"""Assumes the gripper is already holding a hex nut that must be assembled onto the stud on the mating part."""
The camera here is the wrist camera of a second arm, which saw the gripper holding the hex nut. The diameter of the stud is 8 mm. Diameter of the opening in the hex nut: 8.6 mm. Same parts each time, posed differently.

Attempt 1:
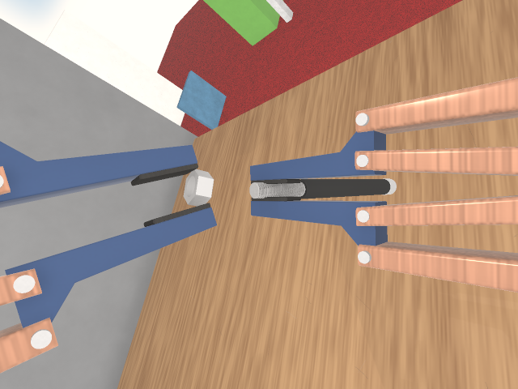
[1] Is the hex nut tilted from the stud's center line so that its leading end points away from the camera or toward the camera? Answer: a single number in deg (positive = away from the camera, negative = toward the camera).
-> -3
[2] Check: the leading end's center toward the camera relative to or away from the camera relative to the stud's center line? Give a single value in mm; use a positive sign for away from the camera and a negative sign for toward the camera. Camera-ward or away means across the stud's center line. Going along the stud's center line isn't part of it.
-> -4.5
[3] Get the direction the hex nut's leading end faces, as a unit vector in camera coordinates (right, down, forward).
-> [0.81, 0.18, 0.55]

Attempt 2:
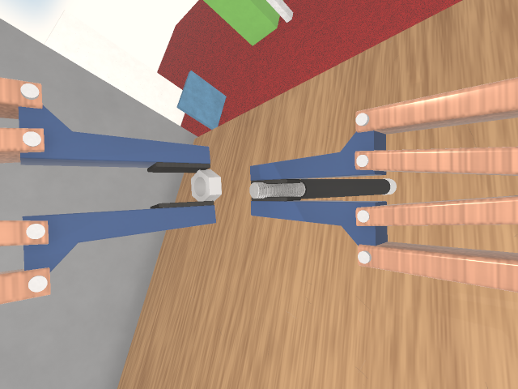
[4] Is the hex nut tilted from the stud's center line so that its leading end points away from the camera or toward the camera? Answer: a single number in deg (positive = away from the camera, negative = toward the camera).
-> 10
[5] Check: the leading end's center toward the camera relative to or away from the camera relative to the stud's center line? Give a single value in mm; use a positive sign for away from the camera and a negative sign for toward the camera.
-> 3.4
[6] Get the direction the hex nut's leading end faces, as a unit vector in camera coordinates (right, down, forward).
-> [0.68, -0.06, 0.73]

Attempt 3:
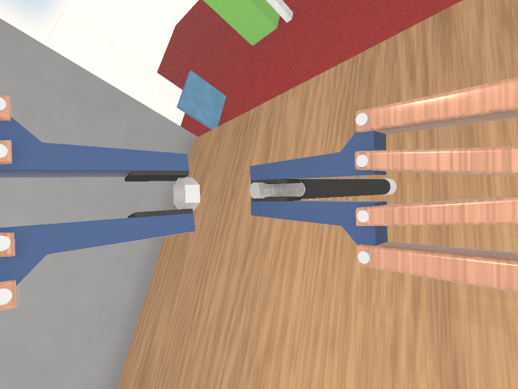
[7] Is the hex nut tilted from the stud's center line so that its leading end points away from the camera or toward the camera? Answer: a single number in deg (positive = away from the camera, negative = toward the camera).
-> 0
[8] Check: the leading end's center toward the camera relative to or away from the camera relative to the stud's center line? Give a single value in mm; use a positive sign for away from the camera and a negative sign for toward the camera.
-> 6.2
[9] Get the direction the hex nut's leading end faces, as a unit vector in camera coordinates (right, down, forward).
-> [0.80, -0.02, 0.60]

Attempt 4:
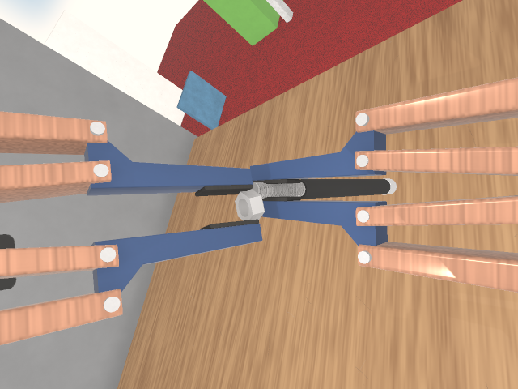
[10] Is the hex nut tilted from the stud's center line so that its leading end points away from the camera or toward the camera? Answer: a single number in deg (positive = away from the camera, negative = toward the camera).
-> -2
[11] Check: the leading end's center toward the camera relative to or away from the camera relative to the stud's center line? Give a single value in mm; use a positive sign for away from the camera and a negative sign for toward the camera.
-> -3.5
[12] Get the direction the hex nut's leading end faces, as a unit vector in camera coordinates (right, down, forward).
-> [0.80, -0.17, 0.57]

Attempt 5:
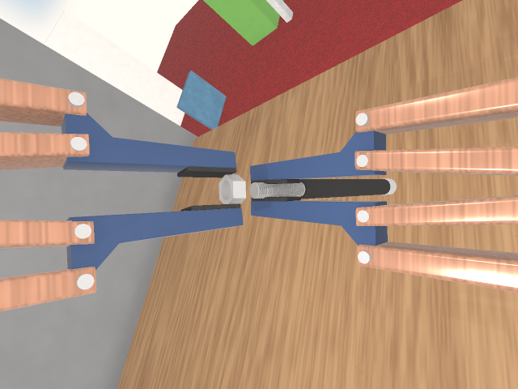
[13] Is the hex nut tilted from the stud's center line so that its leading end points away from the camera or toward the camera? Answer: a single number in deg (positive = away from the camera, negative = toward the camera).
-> -1
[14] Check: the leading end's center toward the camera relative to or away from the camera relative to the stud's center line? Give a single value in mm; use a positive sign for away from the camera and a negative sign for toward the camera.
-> 0.0
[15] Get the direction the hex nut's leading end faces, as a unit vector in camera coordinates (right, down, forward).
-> [0.81, 0.00, 0.58]

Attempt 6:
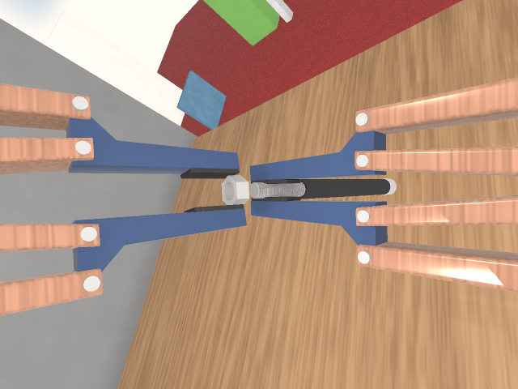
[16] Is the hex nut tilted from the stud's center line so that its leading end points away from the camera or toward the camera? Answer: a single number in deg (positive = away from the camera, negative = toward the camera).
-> 0
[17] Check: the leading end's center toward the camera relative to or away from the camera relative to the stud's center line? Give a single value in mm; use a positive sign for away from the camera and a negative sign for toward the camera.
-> 0.0
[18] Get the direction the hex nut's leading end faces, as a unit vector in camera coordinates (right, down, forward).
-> [0.80, -0.03, 0.60]

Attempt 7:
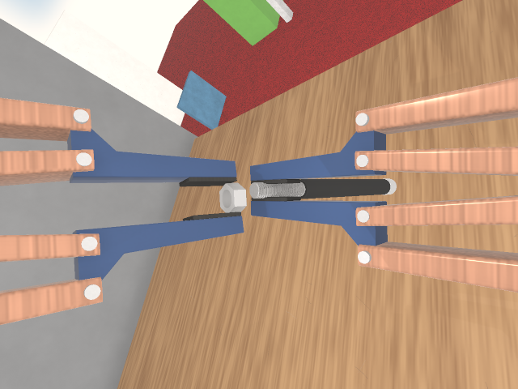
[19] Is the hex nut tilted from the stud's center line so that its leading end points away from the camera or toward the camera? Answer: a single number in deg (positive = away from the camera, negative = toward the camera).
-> 0
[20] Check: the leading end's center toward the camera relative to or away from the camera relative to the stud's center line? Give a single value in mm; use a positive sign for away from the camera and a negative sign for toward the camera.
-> 3.2
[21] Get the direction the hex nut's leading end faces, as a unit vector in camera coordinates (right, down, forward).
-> [0.80, -0.03, 0.60]

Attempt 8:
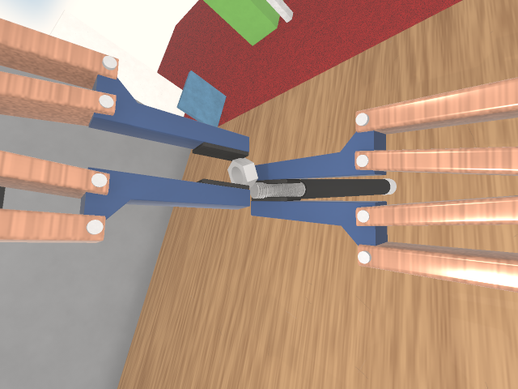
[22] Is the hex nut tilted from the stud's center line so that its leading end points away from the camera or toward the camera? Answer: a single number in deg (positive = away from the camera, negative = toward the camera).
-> 3
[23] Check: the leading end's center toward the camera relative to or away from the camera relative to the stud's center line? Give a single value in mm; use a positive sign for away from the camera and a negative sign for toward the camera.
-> 1.6
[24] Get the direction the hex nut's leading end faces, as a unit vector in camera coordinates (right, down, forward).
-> [0.74, -0.30, 0.60]
